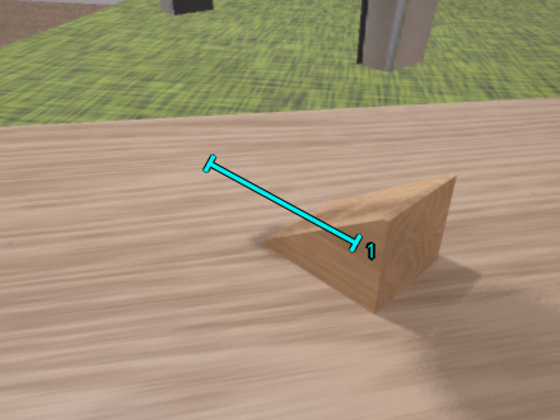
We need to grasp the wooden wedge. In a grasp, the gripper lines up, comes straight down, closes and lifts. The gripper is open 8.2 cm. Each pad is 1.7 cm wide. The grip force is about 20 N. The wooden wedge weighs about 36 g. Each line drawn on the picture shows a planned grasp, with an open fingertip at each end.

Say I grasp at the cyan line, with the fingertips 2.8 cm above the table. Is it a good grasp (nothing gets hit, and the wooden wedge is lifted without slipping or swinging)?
No.
